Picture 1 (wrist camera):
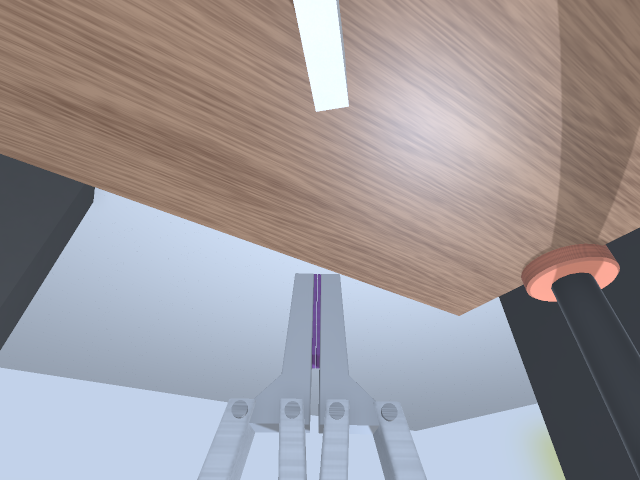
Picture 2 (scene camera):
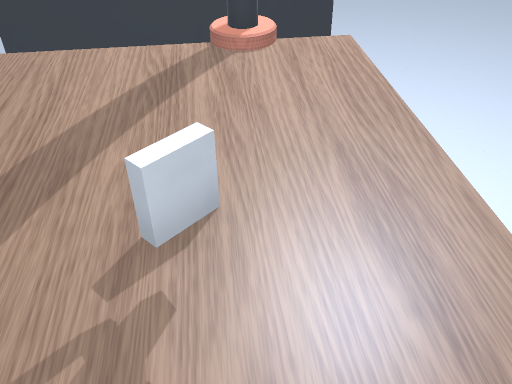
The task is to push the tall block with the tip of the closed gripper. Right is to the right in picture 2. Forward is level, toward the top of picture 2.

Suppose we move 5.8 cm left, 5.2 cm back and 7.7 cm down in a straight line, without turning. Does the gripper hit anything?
No
